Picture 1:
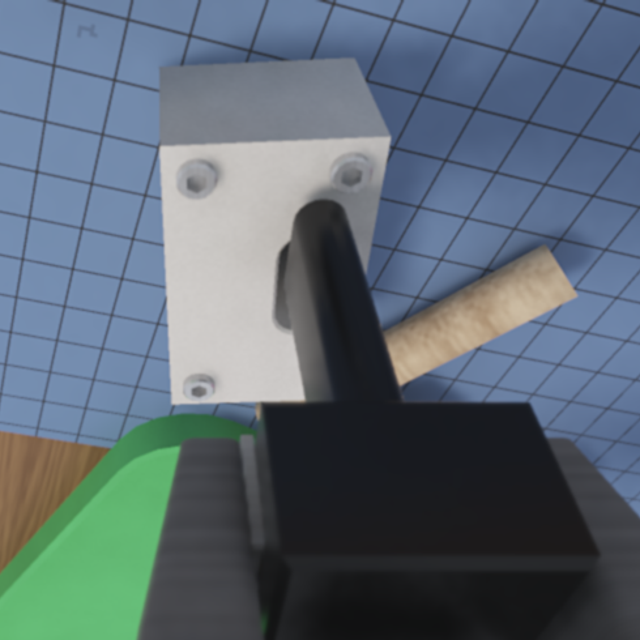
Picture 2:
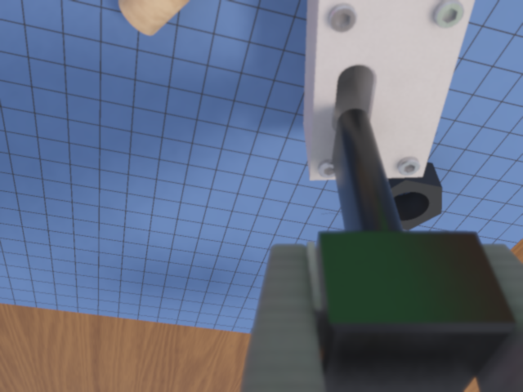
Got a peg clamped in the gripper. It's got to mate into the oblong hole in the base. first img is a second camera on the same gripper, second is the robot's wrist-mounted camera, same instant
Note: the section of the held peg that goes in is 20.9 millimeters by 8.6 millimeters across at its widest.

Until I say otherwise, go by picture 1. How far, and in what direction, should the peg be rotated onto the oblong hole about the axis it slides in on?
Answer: 3 degrees counterclockwise
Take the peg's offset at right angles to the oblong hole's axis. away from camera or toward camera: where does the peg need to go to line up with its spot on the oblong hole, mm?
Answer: away from camera, 10 mm
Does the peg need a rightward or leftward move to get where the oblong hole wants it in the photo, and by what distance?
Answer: Leftward, 3 mm
